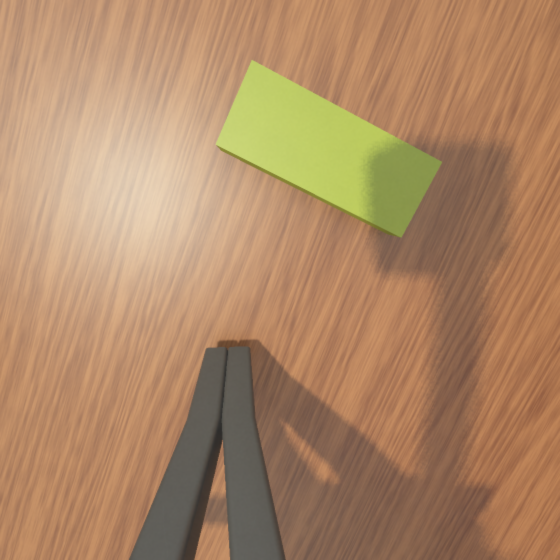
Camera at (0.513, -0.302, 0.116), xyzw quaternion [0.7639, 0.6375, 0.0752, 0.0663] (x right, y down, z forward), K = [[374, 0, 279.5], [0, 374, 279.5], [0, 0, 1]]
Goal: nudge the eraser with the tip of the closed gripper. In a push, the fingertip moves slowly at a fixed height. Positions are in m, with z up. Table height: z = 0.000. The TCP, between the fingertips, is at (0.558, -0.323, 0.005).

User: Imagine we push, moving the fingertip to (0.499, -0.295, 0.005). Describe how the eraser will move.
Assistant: It slides, and turns clockwise by about 25° (seen from above).

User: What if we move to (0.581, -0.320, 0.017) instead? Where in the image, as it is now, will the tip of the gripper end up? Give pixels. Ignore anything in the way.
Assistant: (251, 443)

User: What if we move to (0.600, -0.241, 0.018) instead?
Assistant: (518, 456)
